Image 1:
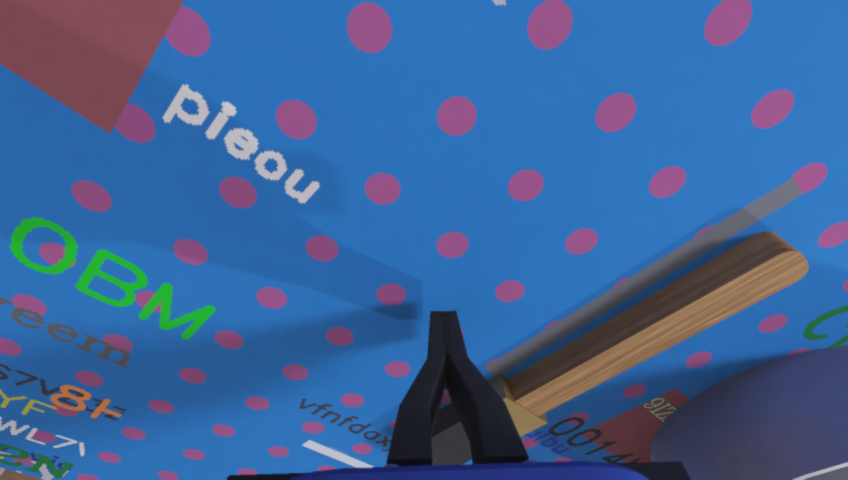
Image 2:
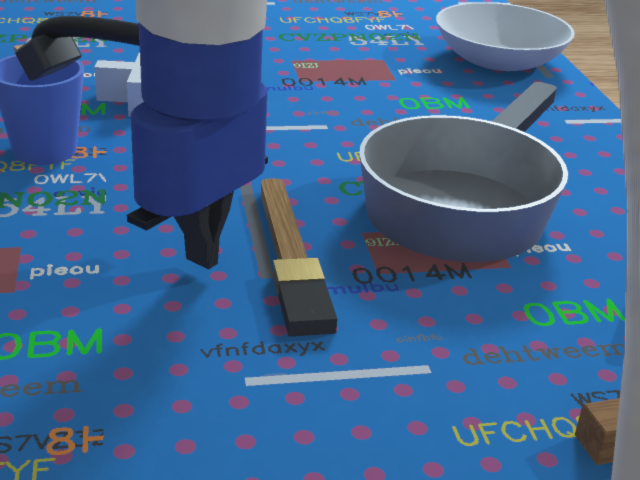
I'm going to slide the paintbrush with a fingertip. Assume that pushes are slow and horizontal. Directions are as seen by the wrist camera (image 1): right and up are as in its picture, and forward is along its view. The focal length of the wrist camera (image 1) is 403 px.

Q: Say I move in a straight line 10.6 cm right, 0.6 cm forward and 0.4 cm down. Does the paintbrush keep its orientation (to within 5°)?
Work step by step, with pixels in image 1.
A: The push goes from [442, 330] to [700, 335].
In image 1, it goes mostly right.
The center of mass is at [544, 386]. Projected to the push's height, it's at [546, 391].
The push's line passes above the center of mass.
Pushing right, above the center of mass, turns it clockwise.
Answer: No
